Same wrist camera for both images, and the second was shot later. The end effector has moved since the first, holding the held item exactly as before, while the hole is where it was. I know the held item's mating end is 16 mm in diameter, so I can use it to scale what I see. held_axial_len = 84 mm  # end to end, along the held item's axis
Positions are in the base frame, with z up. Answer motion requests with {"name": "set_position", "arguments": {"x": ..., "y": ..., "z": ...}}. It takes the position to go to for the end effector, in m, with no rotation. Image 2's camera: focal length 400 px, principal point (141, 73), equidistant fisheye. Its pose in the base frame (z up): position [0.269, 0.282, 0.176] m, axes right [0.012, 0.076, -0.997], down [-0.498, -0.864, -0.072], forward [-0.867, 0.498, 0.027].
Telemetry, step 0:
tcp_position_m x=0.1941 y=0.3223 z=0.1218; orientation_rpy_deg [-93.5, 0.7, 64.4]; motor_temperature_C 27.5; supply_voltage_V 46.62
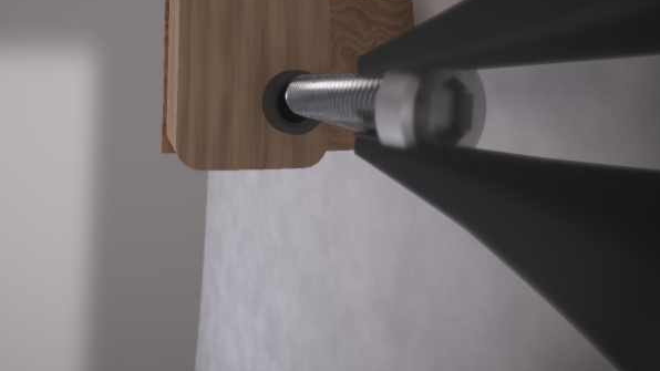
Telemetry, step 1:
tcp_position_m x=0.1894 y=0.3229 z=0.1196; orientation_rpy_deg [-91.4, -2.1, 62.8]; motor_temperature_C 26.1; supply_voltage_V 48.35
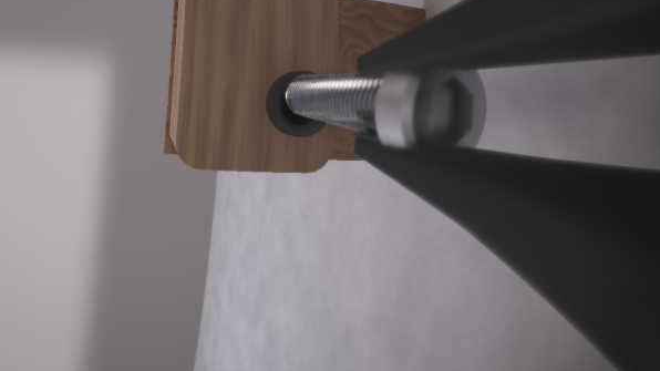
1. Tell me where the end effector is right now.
x=0.1894 y=0.3229 z=0.1196
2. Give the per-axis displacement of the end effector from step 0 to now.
x=-0.0047 y=0.0006 z=-0.0022
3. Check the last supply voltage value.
48.35 V
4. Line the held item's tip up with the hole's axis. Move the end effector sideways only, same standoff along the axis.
{"name": "set_position", "arguments": {"x": 0.1879, "y": 0.3199, "z": 0.1167}}
